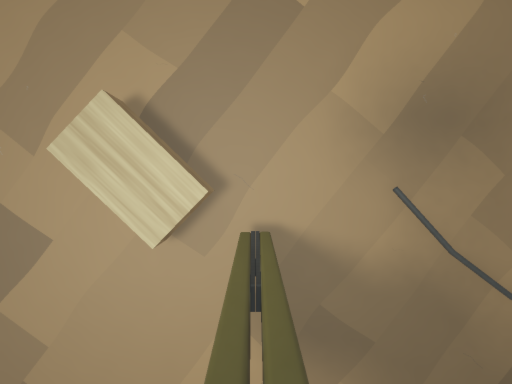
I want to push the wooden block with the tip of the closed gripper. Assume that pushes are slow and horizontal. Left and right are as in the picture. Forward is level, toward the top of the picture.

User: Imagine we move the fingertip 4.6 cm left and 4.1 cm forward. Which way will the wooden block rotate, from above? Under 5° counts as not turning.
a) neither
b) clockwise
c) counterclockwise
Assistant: c

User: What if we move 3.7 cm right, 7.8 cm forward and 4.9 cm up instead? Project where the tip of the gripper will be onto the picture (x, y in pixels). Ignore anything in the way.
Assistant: (352, 73)

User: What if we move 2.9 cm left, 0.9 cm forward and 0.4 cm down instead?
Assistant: (205, 225)
